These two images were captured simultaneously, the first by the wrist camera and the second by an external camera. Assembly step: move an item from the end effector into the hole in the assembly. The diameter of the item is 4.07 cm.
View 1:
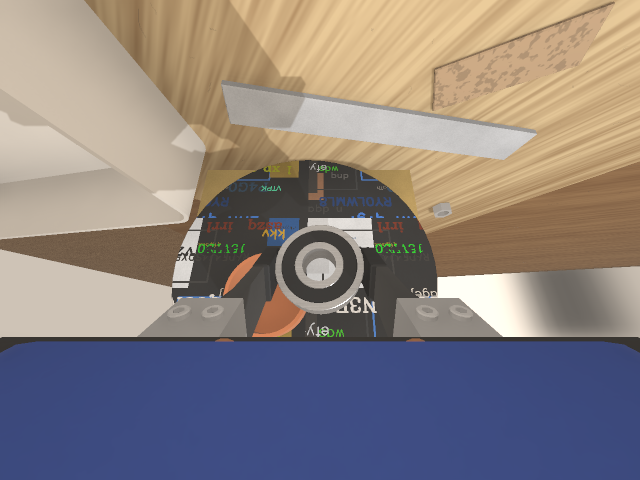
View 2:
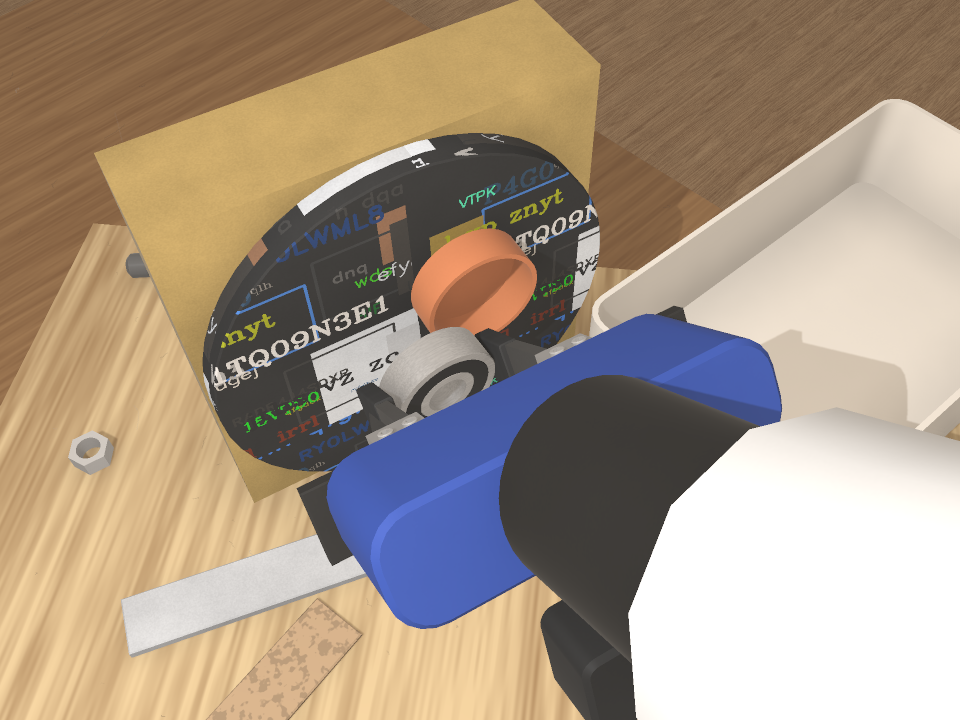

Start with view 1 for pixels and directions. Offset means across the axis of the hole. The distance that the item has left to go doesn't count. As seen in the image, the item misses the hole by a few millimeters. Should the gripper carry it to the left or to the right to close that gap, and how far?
To the left, 29.4 mm

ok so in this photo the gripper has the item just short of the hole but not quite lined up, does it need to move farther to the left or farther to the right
farther to the left

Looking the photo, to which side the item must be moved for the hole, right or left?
Left

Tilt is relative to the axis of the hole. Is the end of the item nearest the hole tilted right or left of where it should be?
right

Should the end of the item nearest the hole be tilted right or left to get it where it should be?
left

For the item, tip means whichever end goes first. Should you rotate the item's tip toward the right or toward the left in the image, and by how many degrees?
Toward the left, 4°

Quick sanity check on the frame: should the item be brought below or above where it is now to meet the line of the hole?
Below

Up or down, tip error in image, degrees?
Down 2°

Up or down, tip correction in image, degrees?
Up 2°

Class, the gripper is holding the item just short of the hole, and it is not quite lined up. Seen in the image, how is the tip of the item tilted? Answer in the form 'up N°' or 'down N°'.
down 2°
